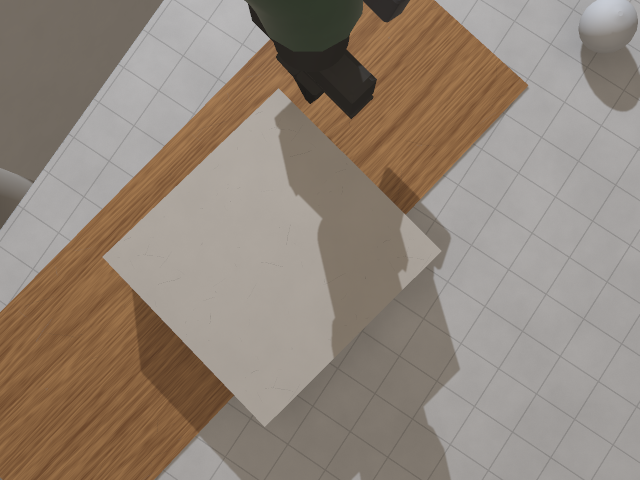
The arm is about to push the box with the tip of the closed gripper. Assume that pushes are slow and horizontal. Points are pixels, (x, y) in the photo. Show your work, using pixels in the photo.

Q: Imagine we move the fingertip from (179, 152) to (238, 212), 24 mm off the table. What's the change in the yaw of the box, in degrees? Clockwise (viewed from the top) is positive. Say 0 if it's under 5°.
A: Center of mass: (275, 256)
Looking along the push, its line passes 4 mm left of the center of mass.
That leaves almost no lever to turn it.
Answer: 0
